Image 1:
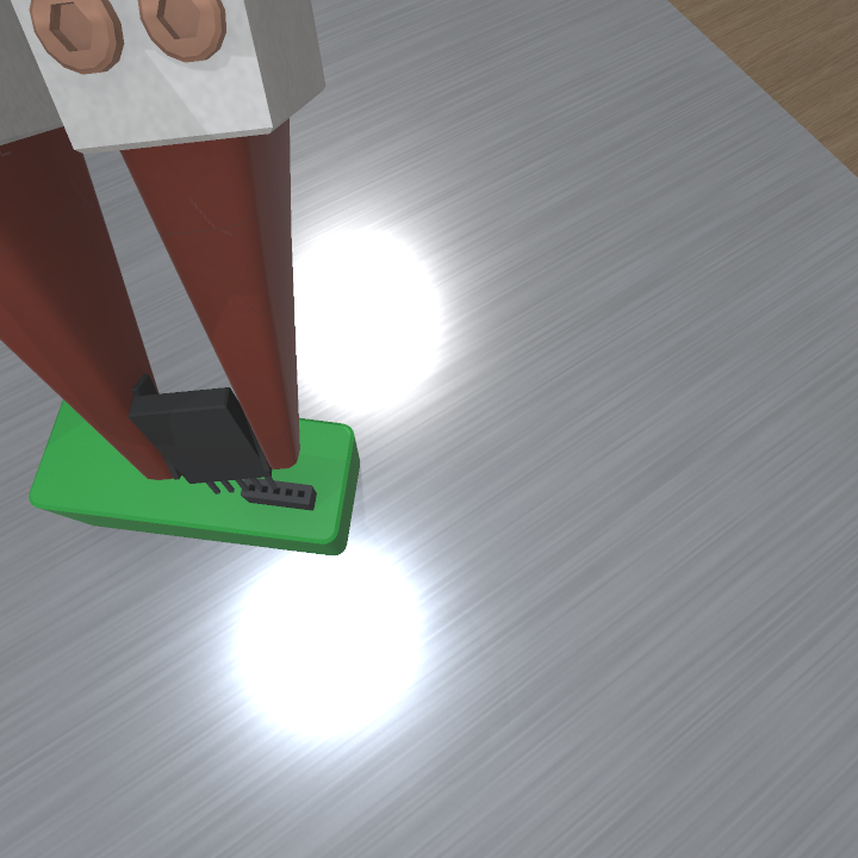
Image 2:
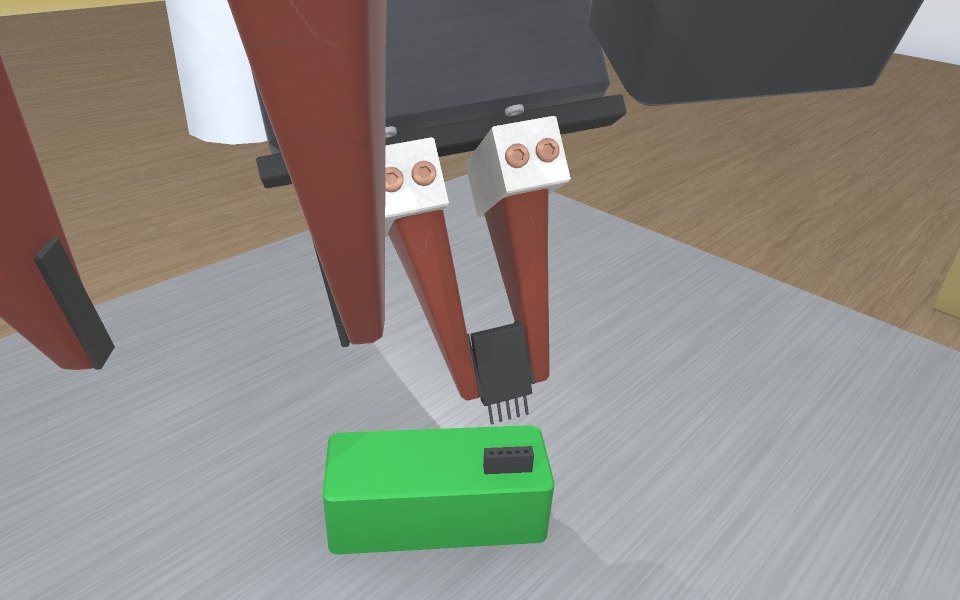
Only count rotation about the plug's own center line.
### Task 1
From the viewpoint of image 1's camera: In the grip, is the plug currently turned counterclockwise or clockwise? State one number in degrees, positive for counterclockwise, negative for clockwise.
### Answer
0

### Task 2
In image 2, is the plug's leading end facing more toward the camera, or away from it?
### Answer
away

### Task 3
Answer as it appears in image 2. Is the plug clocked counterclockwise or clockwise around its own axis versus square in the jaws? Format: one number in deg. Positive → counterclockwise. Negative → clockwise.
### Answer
0
